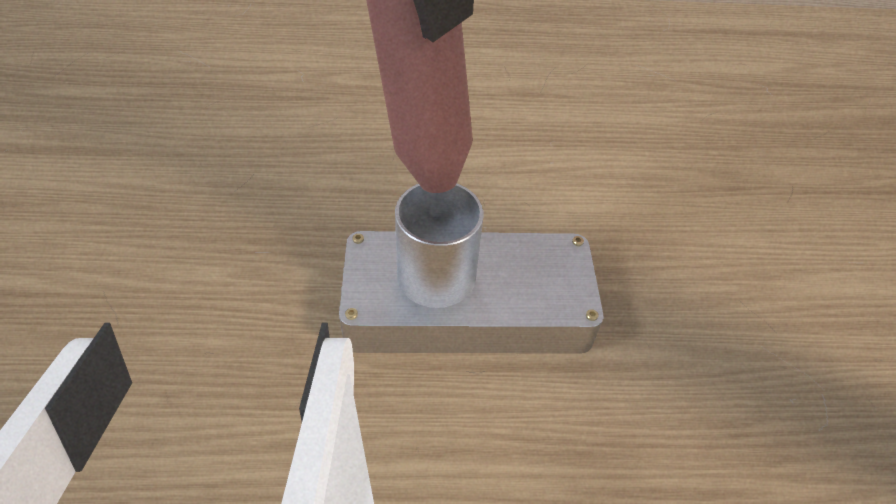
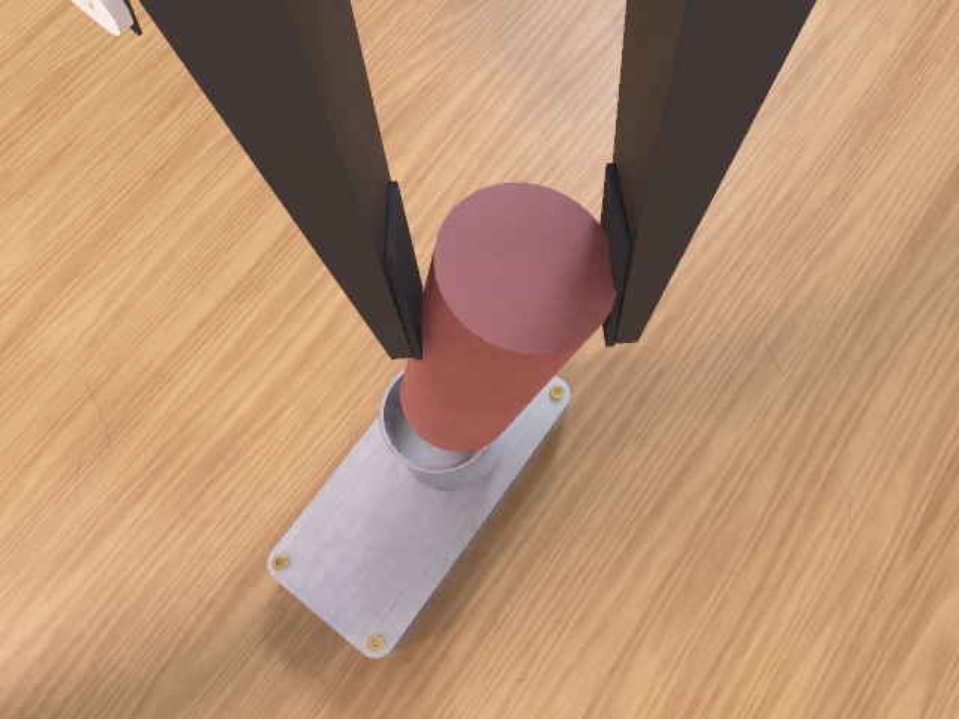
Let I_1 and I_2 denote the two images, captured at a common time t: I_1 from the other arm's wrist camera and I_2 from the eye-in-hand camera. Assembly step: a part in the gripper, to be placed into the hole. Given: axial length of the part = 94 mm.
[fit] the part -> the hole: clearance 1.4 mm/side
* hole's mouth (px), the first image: (439, 210)
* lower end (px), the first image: (438, 182)
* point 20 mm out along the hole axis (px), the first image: (440, 175)
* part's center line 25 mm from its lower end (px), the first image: (431, 127)
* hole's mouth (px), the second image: (437, 412)
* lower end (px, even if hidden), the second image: (449, 412)
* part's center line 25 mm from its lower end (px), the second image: (462, 387)
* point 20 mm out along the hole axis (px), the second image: (429, 394)
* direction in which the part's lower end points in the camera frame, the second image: [-0.17, 0.32, 0.93]
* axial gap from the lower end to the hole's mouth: 11 mm
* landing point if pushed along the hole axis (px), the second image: (452, 421)
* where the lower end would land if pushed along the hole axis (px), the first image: (438, 201)
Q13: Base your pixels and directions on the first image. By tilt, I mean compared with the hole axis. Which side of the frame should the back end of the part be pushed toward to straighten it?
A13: Right
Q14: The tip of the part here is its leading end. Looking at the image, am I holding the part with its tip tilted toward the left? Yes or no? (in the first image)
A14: No
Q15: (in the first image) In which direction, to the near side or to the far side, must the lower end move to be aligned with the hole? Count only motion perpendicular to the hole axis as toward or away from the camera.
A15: near side
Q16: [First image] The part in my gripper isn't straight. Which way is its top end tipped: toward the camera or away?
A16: Away from the camera.
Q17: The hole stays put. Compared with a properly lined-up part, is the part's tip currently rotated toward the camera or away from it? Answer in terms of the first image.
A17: The tip is rotated 9.6° toward the camera.
